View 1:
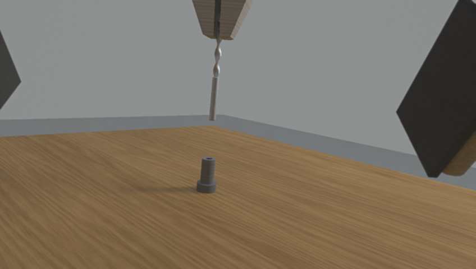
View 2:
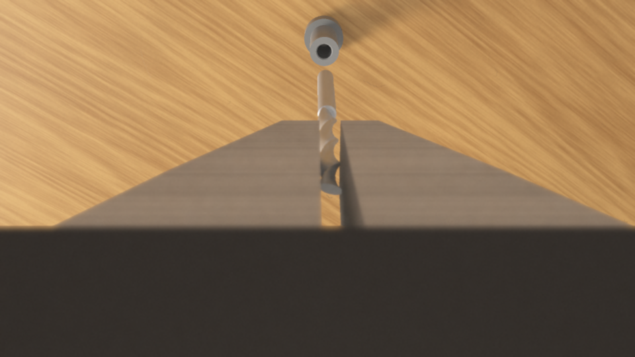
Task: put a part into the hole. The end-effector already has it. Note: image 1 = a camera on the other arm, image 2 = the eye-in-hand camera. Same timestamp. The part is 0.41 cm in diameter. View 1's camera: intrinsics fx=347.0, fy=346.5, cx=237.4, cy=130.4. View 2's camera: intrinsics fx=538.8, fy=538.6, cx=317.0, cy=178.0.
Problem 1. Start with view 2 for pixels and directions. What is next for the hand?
It's lined up and straight, so push it straight in.
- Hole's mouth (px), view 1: (208, 158)
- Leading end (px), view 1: (212, 120)
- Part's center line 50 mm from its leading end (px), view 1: (218, 39)
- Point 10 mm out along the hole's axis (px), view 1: (210, 143)
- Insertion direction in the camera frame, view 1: [-0.10, 0.98, 0.16]
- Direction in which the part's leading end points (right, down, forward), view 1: [-0.09, 0.98, 0.16]
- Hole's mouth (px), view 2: (324, 51)
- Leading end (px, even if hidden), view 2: (325, 77)
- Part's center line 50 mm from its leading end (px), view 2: (329, 160)
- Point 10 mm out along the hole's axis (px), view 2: (324, 60)
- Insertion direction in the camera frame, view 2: [0.00, -0.47, 0.88]
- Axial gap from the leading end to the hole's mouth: 24.9 mm
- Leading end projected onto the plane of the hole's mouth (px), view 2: (324, 52)
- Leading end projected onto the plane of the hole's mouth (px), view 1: (208, 158)
